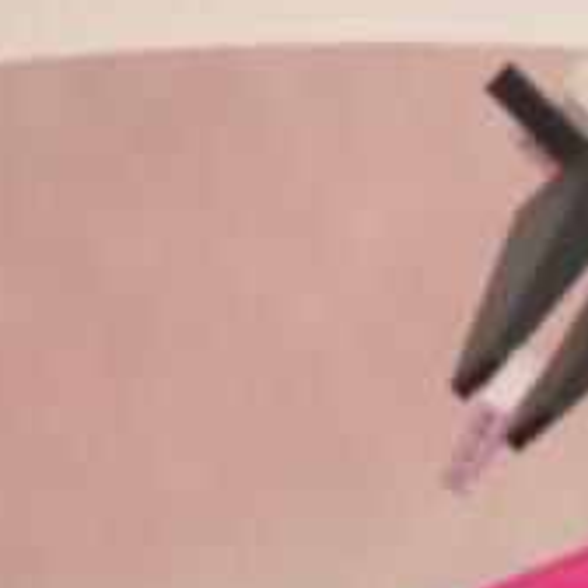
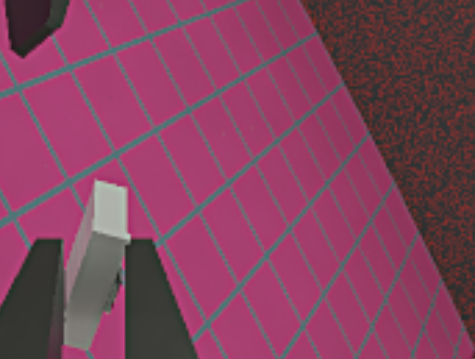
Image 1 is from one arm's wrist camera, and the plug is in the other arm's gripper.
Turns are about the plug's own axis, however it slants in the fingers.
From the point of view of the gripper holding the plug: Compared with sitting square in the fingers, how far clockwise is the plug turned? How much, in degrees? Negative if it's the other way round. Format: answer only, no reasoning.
17.6
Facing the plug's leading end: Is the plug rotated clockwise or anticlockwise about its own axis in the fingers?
anticlockwise
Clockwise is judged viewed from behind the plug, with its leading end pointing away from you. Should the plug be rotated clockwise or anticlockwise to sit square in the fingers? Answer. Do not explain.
anticlockwise
